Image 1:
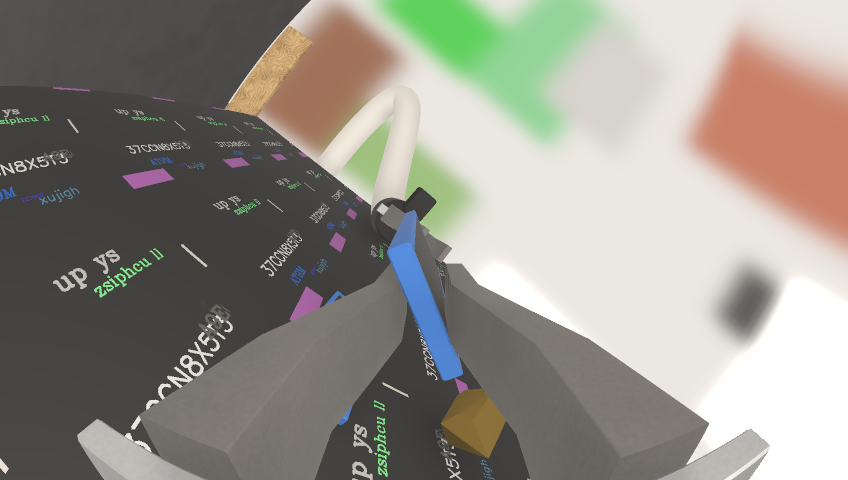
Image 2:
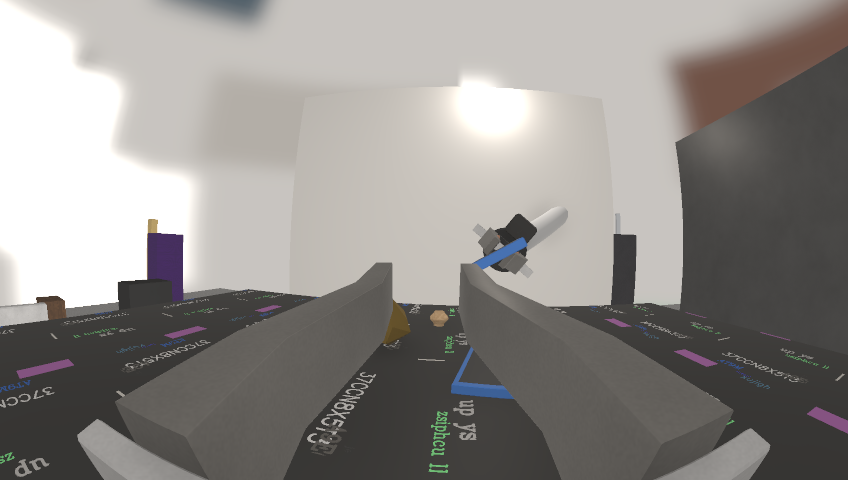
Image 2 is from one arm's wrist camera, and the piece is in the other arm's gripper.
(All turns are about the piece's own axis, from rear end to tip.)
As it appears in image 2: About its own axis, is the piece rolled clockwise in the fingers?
yes
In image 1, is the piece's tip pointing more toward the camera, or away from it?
away
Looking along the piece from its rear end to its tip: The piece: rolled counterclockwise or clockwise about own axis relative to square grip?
counterclockwise
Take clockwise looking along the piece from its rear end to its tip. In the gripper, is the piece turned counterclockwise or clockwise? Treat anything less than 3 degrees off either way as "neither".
counterclockwise
